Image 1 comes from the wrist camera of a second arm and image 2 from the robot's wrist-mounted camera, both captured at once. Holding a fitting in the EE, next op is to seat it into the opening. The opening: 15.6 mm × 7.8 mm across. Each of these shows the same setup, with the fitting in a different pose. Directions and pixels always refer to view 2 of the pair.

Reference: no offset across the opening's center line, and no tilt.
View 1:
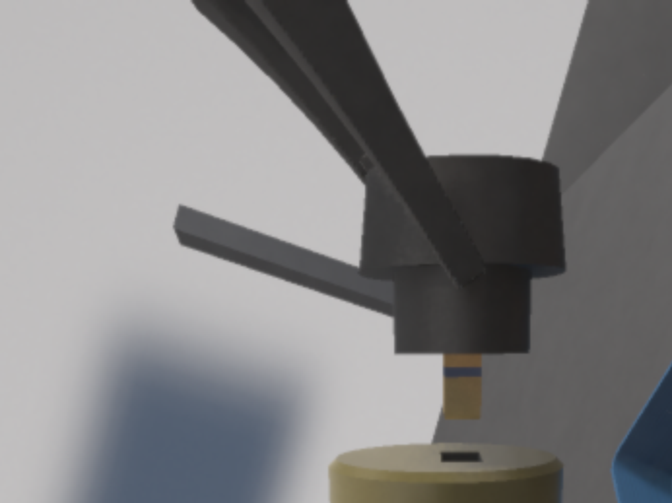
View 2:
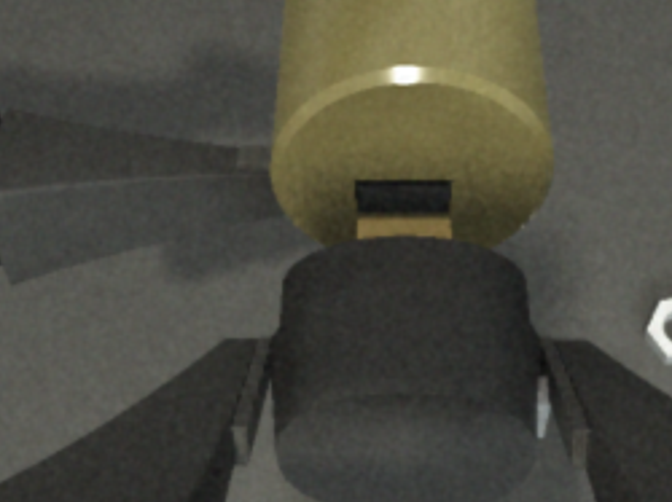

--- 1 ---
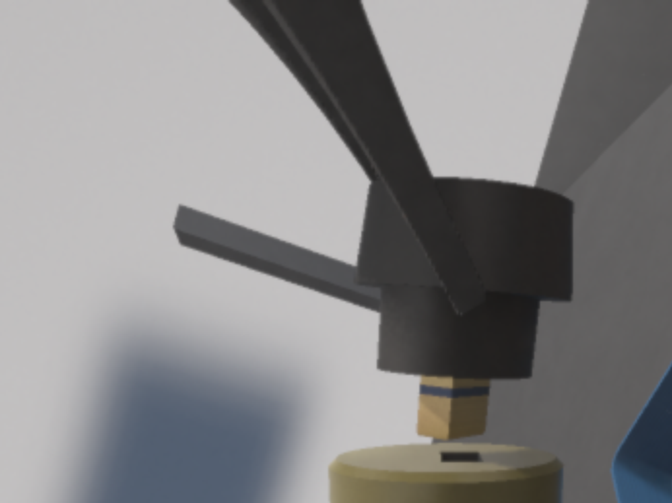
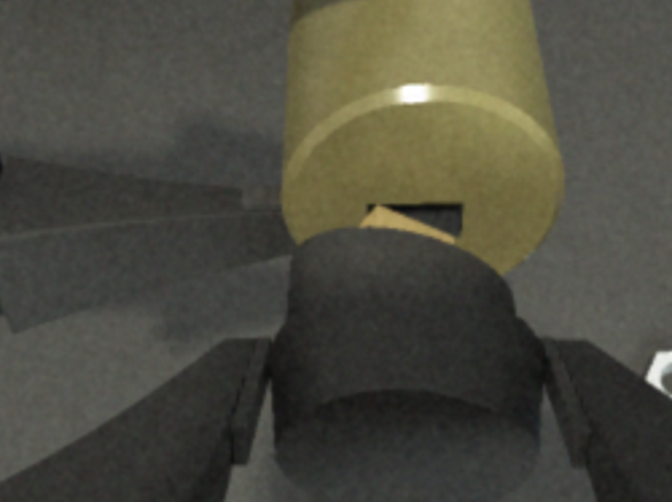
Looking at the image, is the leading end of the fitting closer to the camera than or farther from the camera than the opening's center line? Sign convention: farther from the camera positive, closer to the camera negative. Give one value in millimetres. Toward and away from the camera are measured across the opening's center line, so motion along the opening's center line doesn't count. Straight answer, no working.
-2

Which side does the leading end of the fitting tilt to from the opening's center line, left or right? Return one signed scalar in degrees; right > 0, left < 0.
2

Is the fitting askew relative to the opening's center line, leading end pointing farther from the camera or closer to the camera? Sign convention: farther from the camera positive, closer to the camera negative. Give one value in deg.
-5
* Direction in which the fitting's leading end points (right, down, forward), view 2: [0.02, -0.82, 0.58]

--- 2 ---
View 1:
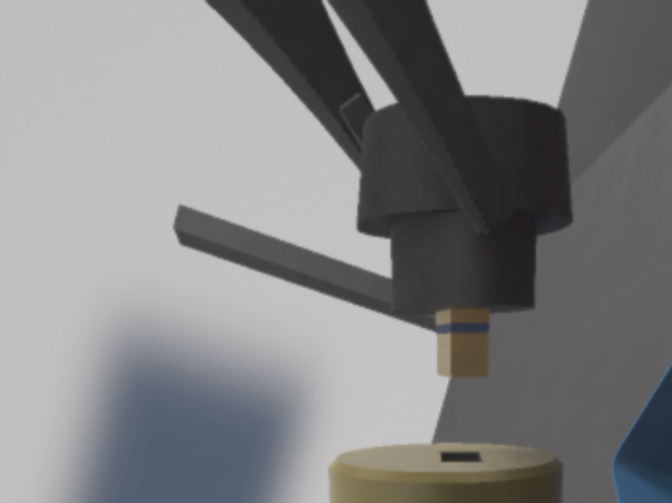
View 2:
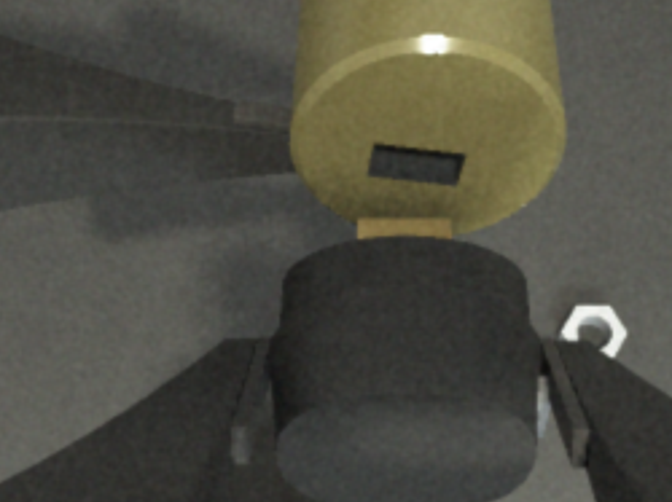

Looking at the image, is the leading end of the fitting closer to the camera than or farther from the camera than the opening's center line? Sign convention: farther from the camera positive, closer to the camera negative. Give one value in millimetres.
0

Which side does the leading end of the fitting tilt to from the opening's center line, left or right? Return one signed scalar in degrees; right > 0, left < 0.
0

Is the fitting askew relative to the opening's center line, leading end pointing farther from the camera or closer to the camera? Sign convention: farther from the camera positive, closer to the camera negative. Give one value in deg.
0
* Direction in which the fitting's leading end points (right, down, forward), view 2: [0.02, -0.82, 0.58]
